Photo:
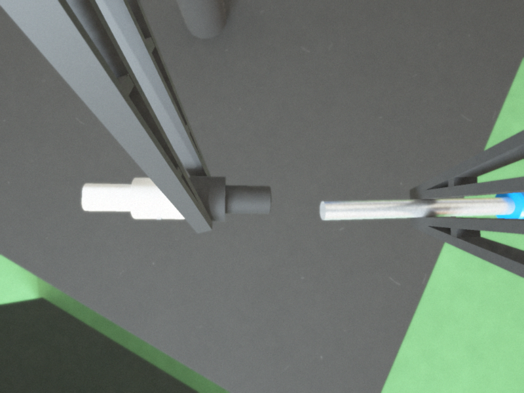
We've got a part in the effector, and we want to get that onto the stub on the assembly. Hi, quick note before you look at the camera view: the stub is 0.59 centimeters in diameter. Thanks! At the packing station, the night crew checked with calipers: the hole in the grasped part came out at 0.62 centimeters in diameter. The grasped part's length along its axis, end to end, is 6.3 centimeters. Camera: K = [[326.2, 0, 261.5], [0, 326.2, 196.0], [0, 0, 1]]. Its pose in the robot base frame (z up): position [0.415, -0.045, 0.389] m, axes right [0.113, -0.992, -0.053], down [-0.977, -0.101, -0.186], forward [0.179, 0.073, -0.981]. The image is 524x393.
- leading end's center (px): (269, 199)
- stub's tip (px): (322, 210)
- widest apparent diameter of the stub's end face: 19 px
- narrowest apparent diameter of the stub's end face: 6 px
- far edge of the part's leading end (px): (268, 200)
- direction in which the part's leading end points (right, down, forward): [0.99, 0.02, 0.10]
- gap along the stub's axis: 13.8 mm
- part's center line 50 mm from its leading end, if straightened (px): (126, 202)
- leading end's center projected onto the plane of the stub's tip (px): (306, 199)
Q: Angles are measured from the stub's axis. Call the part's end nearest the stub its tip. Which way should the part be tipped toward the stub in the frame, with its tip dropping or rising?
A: rising
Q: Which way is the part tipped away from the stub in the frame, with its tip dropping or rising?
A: dropping
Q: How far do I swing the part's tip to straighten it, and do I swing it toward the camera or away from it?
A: 2°, away from the camera
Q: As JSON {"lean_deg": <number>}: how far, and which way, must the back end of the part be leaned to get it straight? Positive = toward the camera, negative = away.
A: {"lean_deg": 2}
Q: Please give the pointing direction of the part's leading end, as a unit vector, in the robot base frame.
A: [0.12, -0.98, -0.16]
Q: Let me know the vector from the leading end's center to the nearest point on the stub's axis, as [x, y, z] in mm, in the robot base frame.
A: [-6.4, -4.3, 17.6]
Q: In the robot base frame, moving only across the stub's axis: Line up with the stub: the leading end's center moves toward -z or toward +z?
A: +z
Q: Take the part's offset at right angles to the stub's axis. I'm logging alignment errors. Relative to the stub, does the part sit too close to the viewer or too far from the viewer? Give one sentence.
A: It sits too far from the viewer.
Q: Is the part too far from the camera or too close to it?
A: Too far from the camera, by 18.8 mm.
